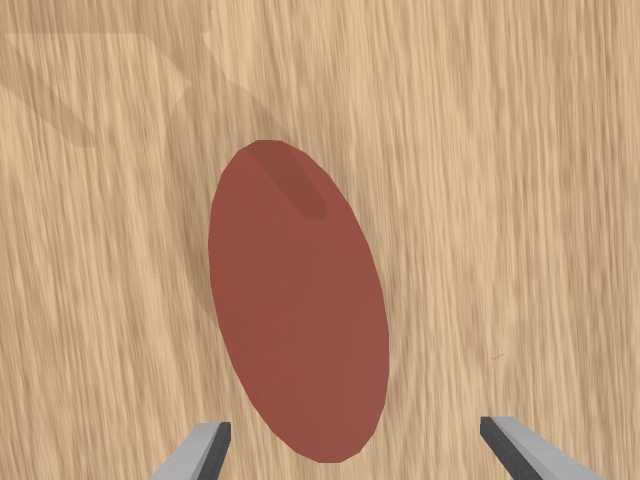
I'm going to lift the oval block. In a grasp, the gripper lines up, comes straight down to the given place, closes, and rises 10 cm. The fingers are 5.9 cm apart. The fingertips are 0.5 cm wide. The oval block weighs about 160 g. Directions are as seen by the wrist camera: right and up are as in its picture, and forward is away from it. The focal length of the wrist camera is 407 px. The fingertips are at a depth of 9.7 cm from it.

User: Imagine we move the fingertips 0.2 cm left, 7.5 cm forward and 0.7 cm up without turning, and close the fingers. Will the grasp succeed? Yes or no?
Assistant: No

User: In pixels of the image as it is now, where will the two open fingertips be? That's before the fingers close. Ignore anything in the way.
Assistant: (264, 330) and (404, 328)

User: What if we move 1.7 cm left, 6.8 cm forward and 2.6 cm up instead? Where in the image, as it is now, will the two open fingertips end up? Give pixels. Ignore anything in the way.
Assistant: (226, 287) and (372, 285)

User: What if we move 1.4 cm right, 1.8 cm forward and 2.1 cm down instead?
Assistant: (296, 474) and (504, 469)

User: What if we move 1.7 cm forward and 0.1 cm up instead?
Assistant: (244, 396) and (455, 392)

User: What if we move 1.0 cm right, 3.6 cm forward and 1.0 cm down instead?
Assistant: (287, 408) and (468, 404)
